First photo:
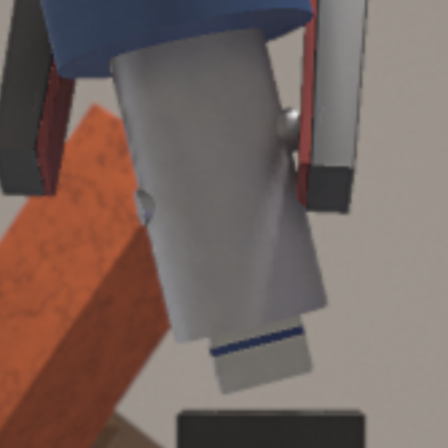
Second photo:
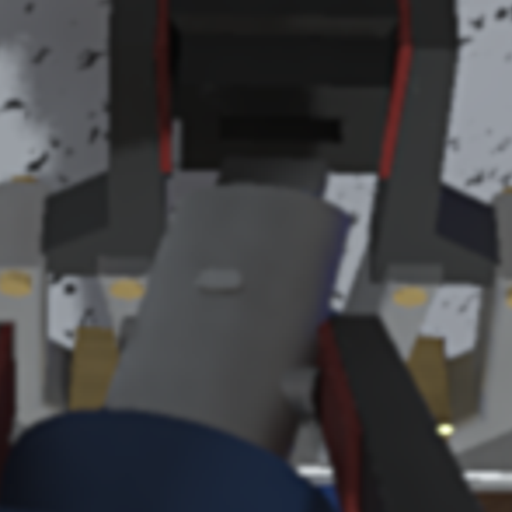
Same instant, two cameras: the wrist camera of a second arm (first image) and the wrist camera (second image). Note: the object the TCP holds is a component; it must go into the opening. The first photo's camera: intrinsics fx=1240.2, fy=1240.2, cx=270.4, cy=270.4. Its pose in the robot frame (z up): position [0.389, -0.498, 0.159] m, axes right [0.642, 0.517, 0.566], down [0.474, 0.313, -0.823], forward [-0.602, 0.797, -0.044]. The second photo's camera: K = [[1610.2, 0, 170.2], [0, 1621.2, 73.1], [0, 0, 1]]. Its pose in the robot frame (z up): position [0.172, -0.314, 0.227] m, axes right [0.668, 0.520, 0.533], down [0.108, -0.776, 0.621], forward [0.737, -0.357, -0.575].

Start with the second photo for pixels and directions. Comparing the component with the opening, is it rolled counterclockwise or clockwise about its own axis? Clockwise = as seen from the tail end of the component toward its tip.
Counterclockwise

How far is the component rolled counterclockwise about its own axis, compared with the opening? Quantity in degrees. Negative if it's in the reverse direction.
13

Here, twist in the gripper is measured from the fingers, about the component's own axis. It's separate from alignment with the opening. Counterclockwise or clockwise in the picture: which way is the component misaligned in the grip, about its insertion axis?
counterclockwise

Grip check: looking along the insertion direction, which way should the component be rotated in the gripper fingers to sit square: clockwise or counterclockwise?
Clockwise

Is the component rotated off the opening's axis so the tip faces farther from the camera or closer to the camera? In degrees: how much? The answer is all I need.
Closer, 3°

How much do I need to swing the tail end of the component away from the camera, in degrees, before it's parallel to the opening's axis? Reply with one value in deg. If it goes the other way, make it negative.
-3

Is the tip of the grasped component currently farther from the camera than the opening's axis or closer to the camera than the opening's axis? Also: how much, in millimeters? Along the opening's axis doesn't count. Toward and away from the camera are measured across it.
Farther, 1.6 mm

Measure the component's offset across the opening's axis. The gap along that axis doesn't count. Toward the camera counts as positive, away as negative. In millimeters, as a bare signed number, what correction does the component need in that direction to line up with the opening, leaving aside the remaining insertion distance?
1.6

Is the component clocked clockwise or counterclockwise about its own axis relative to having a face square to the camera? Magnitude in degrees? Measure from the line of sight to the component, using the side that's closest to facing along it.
Counterclockwise, 23°

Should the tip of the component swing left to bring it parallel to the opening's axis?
Yes

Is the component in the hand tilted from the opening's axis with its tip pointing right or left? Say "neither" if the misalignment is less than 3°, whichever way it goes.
Right
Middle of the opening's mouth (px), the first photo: (270, 412)
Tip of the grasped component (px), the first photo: (267, 383)
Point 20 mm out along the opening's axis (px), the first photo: (270, 245)
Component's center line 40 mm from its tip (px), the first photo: (188, 54)
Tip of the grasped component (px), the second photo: (277, 164)
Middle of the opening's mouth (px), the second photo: (281, 130)
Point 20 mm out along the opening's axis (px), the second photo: (284, 272)
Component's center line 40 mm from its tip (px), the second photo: (175, 493)
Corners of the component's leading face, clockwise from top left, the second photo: (227, 156), (324, 159), (328, 173), (231, 169)
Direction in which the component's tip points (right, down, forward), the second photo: [0.27, -0.69, 0.67]
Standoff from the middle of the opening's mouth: 3.5 mm
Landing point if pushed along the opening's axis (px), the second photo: (277, 141)
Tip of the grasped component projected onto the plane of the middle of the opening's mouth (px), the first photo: (267, 412)
